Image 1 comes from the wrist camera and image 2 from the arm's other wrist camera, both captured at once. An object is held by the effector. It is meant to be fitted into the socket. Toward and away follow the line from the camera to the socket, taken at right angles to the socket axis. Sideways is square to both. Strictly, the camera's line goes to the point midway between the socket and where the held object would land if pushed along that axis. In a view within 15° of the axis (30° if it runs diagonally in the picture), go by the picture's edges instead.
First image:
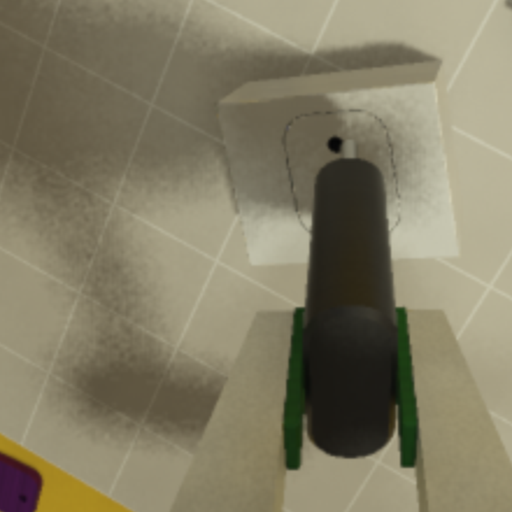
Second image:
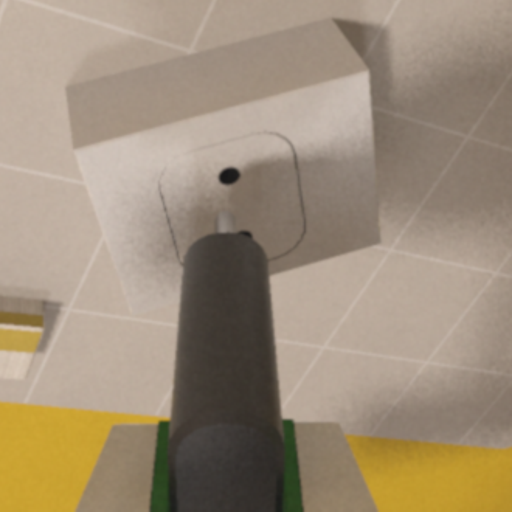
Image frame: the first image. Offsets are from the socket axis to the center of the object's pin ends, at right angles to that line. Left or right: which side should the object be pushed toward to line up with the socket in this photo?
left
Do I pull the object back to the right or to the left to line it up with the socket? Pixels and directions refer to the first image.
left
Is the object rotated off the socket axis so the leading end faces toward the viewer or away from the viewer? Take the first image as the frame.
toward
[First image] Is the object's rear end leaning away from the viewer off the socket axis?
yes
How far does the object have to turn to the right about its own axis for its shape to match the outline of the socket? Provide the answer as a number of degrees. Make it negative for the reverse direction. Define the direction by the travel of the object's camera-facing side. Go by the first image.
-11
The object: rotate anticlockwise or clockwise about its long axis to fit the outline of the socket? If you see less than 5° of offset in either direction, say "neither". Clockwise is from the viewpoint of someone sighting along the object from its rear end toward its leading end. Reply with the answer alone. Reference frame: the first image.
anticlockwise
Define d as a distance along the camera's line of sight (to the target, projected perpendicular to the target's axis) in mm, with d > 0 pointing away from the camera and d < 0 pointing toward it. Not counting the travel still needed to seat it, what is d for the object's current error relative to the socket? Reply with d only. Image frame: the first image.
-6.2
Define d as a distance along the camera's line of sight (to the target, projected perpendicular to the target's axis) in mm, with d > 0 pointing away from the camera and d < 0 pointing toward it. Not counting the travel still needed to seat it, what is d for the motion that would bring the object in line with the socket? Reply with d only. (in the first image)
6.2
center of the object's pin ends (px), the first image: (349, 177)
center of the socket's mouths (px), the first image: (341, 176)
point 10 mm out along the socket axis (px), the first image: (332, 191)
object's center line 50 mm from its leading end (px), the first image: (350, 319)
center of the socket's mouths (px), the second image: (235, 208)
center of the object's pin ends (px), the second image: (225, 256)
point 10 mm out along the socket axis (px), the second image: (246, 237)
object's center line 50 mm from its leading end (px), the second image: (226, 429)
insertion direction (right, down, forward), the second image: [-0.24, -0.56, 0.79]
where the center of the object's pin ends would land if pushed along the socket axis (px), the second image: (215, 226)
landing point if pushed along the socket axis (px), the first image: (357, 162)
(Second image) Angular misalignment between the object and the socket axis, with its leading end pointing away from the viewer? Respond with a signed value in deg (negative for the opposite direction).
13
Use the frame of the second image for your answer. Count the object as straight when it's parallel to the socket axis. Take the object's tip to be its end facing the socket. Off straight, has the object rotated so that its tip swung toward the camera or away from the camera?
Away from the camera
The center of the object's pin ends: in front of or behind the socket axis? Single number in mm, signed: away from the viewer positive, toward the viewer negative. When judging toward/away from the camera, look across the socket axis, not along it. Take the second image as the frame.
3.2
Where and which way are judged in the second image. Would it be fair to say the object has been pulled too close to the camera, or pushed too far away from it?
pushed
